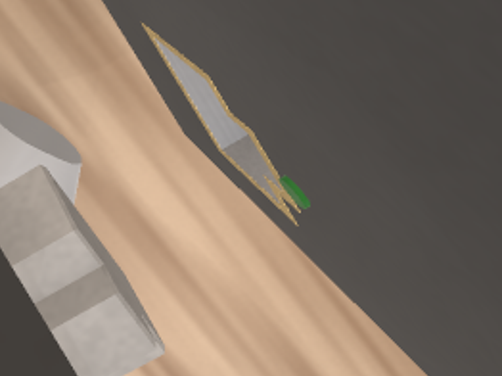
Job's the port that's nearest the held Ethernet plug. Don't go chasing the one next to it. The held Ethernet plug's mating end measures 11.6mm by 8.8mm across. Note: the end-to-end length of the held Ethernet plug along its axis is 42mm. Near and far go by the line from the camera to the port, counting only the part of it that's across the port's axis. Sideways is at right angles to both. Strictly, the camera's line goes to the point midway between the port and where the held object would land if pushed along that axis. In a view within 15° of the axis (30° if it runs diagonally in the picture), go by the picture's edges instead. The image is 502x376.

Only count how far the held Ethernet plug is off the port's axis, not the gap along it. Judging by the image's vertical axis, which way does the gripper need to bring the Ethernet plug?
Up
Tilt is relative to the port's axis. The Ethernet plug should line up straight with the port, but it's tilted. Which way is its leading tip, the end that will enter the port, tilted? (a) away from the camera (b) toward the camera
b
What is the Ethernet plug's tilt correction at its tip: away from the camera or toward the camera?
The tip needs 4.0° away from the camera.
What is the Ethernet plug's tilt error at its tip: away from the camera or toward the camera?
The tip is off by 4.0° toward the camera.
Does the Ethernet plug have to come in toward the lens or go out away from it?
out
